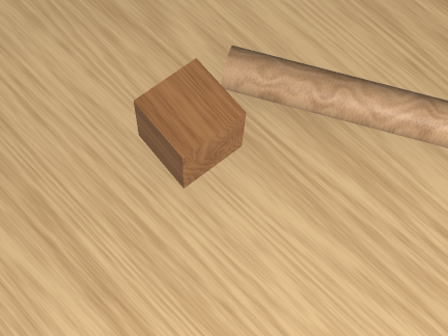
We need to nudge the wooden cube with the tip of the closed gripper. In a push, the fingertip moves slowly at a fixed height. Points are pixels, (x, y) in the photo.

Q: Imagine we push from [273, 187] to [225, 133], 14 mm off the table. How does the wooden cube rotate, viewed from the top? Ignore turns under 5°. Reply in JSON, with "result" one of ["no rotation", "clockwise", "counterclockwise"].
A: {"result": "counterclockwise"}
